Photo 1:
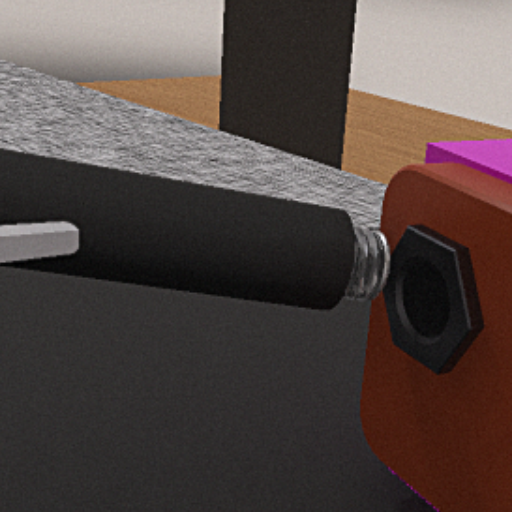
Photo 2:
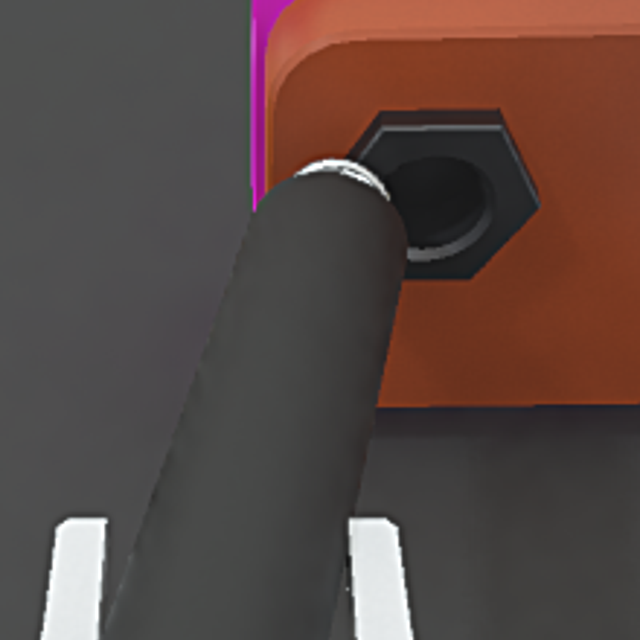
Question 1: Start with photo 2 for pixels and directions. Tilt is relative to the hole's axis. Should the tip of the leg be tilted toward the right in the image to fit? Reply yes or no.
no
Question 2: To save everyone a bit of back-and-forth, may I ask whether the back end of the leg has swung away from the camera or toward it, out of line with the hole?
Toward
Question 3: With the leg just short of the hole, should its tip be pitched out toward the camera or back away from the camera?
Out toward the camera
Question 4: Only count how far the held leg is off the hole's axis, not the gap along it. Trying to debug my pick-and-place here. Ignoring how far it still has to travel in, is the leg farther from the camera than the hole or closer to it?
Closer
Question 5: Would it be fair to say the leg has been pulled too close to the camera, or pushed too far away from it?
pulled
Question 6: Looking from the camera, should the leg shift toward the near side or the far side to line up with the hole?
Far side
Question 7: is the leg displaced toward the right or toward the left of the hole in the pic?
toward the left
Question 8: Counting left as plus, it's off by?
13.0 mm
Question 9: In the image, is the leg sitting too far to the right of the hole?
No
